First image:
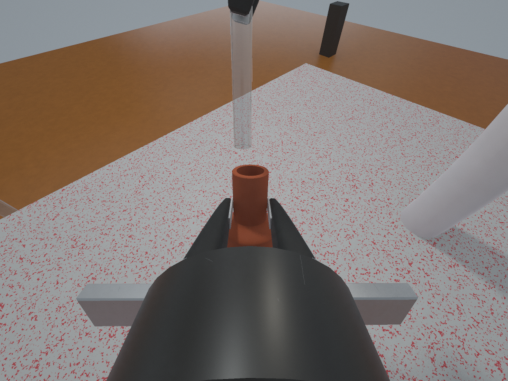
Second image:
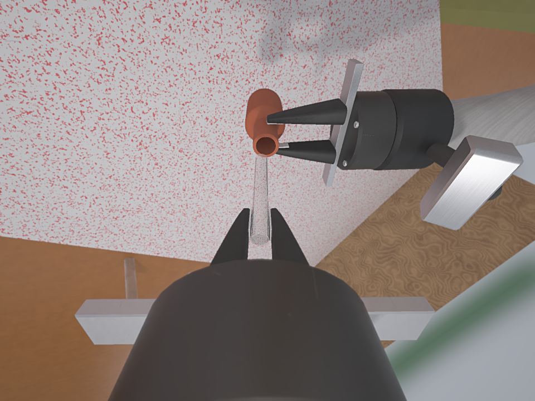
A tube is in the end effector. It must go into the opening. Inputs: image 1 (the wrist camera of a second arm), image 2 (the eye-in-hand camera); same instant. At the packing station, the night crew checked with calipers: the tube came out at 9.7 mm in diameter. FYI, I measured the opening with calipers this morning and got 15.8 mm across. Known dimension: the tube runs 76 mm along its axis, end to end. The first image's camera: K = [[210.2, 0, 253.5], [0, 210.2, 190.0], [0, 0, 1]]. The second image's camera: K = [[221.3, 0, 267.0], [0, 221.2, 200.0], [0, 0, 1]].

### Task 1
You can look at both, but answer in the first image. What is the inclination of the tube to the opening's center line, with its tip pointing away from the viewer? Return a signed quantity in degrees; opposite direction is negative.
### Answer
-1

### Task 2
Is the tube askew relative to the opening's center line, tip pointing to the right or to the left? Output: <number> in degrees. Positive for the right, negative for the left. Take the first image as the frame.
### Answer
0

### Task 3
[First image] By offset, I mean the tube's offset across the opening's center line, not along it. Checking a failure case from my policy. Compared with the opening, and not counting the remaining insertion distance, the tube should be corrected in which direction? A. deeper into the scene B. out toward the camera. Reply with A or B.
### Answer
B

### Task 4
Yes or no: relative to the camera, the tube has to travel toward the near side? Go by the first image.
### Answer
Yes

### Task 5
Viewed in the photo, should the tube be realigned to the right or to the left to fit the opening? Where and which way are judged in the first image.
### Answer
Right

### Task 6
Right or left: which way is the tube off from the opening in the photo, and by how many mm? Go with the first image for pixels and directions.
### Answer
Left, 4.2 mm

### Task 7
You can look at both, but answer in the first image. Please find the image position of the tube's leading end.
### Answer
(242, 146)

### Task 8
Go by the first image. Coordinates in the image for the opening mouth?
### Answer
(250, 170)

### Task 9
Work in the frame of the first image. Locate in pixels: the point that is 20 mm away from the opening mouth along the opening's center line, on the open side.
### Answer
(250, 134)

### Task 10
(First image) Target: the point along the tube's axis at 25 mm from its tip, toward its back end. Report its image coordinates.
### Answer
(242, 97)

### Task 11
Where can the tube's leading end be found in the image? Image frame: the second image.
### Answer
(261, 159)

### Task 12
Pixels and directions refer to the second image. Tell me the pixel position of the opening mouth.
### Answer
(265, 146)

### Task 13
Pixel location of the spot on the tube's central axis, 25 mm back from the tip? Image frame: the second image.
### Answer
(260, 179)

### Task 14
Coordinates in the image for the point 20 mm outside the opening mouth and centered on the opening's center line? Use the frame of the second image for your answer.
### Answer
(266, 159)

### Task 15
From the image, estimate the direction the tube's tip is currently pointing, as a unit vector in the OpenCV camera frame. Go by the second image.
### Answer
[-0.01, -0.68, 0.74]

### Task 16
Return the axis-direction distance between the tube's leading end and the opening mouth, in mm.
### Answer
12.5

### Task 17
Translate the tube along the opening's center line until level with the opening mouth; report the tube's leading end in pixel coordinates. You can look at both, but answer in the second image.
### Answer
(261, 150)

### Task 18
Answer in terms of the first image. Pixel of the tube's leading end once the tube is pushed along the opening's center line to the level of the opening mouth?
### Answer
(243, 168)
